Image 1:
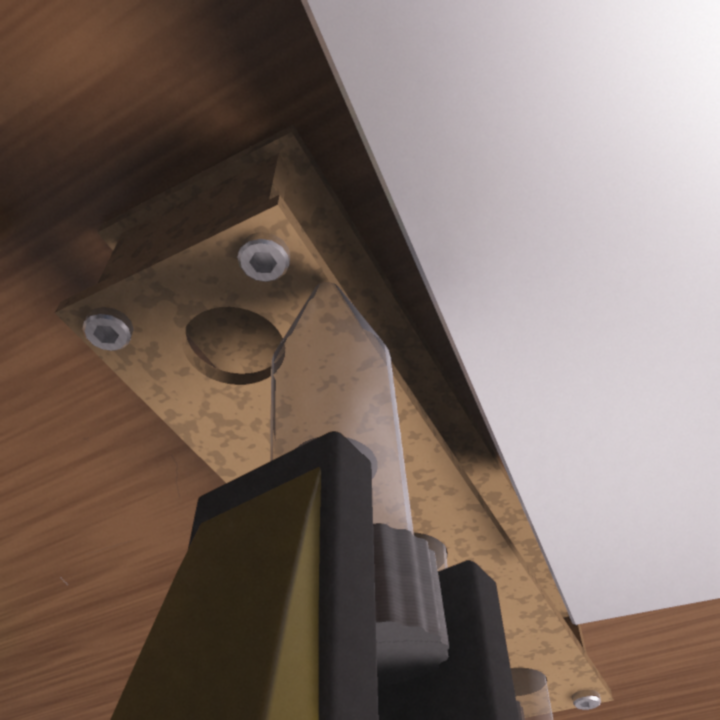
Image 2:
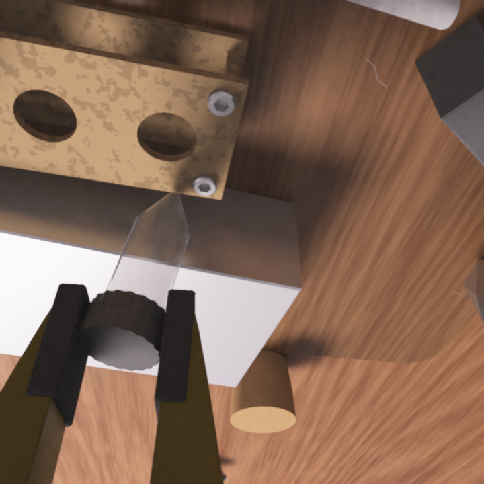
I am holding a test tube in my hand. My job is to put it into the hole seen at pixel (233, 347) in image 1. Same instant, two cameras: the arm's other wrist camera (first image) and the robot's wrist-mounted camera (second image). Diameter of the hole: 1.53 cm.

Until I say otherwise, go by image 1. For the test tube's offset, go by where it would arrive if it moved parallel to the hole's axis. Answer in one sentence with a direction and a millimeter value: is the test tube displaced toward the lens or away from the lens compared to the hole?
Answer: It is displaced 14.5 mm toward the lens.
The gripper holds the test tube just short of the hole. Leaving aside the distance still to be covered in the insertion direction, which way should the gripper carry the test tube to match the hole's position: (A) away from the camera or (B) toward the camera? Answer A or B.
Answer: A
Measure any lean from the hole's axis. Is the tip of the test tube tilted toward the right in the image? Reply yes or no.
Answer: no
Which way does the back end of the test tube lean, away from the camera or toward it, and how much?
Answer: Away from the camera, 5.8 degrees.
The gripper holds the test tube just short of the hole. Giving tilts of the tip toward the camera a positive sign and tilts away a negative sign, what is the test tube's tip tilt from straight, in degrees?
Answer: +5.8°
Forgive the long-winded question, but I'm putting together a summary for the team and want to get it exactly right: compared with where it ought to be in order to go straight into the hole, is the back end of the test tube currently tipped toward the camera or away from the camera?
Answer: Away
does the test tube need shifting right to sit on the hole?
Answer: no
